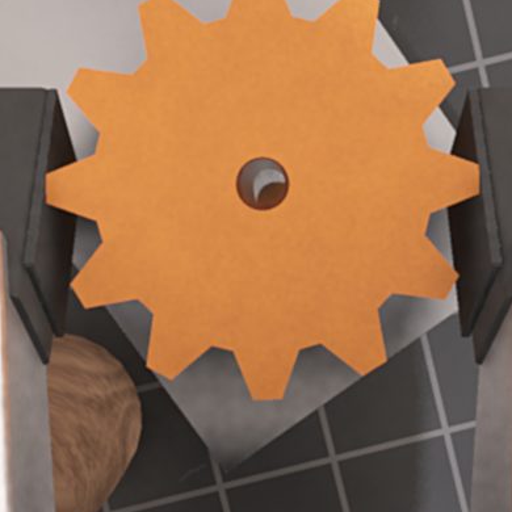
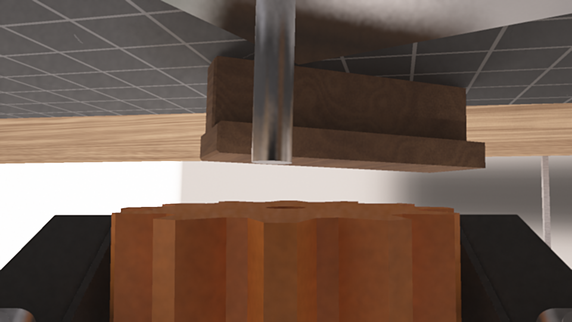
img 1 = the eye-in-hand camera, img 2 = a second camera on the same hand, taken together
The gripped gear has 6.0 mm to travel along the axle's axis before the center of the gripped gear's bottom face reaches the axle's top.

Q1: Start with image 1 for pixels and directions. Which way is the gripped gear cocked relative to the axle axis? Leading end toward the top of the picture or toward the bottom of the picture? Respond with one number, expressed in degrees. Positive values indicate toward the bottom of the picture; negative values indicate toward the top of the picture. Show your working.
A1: Leading end at (262, 180)
20 mm back along its center line: (262, 183)
If it were straight, that would be at (266, 192)
The difference has a component of 8.8 px toward the top of the picture
At about 9.17 px/mm, that's 8.8 / 9.17 = 1.0 mm
Its rear end leans asin(1.0 / 20) = 3° that way, so its leading end points toward the bottom of the picture
Answer: 3
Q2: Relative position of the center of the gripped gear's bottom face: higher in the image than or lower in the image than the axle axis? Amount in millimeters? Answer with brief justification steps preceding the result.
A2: Leading end at (262, 180), axle at (276, 201)
Gap along the axis ≈ 6.0 mm
Pushed straight on, it lands at (261, 177)
Its miss has a component of 23.8 px toward the top of the picture
Scale that way ≈ 7.39 px/mm
Offset = 23.8 / 7.39 = 3.2 mm
Answer: 3.2 mm higher
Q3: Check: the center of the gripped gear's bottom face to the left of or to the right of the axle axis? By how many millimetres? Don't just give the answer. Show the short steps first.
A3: Leading end at (262, 180), axle at (276, 201)
Gap along the axis ≈ 6.0 mm
Pushed straight on, it lands at (261, 177)
Its miss has a component of 15.3 px to the left
Scale that way ≈ 7.41 px/mm
Offset = 15.3 / 7.41 = 2.1 mm
Answer: 2.1 mm left
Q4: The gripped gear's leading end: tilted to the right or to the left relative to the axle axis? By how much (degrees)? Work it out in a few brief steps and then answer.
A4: Leading end at (262, 180)
20 mm back along its center line: (262, 183)
If it were straight, that would be at (266, 192)
The difference has a component of 4.1 px to the left
At about 9.19 px/mm, that's 4.1 / 9.19 = 0.4 mm
Its rear end leans asin(0.4 / 20) = 1° that way, so its leading end points to the right
Answer: 1 deg right
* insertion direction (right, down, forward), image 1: [-0.02, -0.07, 1.00]
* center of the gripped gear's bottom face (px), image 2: (285, 207)
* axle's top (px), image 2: (271, 162)
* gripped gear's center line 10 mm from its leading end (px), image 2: (285, 279)
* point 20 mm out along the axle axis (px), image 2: (267, 314)
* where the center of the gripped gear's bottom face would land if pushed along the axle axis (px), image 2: (286, 164)
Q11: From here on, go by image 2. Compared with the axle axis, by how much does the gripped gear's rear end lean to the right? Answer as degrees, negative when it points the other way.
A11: 1
